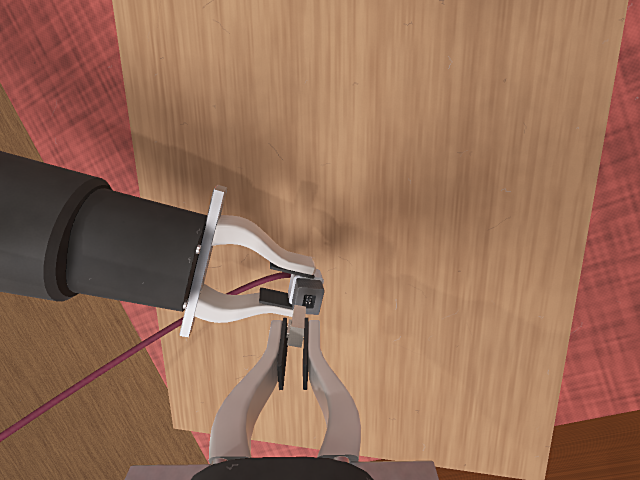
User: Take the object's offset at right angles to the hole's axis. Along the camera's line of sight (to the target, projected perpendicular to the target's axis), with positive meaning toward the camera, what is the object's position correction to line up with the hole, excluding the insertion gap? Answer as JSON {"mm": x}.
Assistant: {"mm": -2.9}
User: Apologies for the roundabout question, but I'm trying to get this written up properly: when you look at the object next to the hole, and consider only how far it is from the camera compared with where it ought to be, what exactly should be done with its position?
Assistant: Move it farther from the camera
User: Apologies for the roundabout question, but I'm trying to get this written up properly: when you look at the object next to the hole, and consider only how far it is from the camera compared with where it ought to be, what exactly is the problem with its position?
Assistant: It's too close to the camera
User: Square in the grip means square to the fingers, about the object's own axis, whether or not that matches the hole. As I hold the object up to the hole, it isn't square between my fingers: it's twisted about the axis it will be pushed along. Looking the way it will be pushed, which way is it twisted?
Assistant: Clockwise
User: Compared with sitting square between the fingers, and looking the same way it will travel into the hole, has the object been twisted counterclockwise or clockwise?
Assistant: clockwise
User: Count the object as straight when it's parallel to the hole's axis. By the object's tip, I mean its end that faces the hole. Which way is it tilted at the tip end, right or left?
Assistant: right
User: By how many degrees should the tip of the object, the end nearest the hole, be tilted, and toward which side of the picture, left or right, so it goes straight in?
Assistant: 7° to the left
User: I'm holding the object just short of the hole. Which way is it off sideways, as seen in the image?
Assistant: Left.
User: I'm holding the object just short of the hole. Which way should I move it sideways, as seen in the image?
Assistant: Right.
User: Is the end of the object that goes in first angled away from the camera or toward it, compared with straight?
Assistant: away
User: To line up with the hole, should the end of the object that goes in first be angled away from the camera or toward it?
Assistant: toward
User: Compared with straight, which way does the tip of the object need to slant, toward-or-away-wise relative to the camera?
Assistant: Toward the camera
